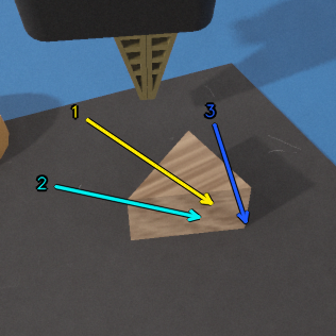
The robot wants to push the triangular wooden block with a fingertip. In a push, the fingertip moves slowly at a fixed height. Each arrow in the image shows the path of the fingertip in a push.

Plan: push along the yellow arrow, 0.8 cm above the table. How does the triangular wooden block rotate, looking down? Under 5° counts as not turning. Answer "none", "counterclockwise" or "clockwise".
clockwise
